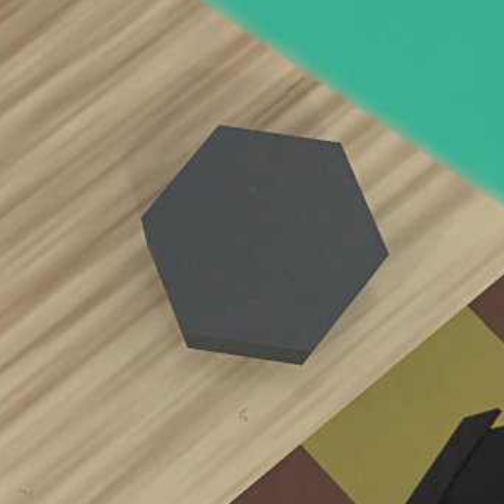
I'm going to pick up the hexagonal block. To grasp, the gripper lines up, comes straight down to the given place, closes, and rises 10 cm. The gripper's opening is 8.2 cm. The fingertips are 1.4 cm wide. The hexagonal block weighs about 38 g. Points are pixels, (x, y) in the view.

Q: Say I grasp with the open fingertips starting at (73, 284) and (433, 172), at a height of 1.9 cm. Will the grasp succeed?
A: Yes
